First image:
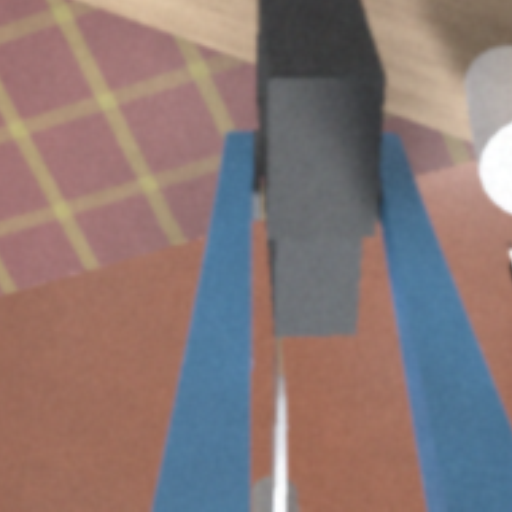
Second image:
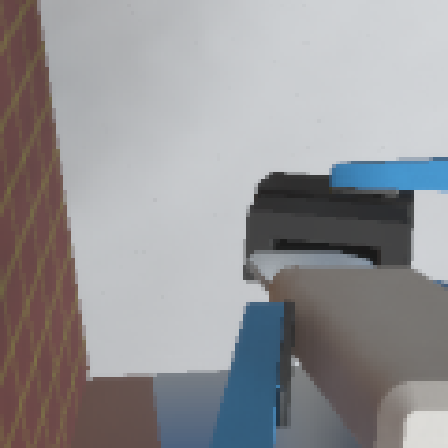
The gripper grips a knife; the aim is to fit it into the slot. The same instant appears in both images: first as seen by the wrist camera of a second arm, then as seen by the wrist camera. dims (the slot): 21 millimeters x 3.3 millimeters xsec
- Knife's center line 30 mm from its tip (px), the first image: [276, 495]
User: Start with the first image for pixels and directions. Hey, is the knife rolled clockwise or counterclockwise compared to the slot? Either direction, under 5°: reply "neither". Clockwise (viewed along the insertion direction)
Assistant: neither
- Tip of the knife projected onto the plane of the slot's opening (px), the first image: [281, 246]
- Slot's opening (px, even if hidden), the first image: [305, 259]
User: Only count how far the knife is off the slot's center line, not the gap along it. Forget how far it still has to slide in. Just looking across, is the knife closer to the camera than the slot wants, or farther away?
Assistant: farther away
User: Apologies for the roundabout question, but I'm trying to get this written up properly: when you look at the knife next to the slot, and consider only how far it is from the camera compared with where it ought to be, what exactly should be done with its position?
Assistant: Move it closer to the camera
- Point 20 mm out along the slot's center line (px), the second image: [316, 273]
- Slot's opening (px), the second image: [324, 252]
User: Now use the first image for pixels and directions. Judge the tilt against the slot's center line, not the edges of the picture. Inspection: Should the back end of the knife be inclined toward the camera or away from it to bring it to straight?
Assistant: The back end should be inclined 17° away from the camera.
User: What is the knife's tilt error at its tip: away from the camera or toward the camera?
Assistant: The tip is off by 17° away from the camera.
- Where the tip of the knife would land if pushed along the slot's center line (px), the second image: [309, 229]
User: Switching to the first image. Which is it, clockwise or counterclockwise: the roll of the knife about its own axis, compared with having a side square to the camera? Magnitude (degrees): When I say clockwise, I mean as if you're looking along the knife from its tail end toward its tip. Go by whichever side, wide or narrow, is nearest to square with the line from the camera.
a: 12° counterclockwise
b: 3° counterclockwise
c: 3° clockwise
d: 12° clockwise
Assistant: c
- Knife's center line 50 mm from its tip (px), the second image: [374, 324]
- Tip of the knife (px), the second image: [296, 254]
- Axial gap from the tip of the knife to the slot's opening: 26.4 mm
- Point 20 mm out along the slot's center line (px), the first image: [303, 340]
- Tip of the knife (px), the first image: [279, 350]
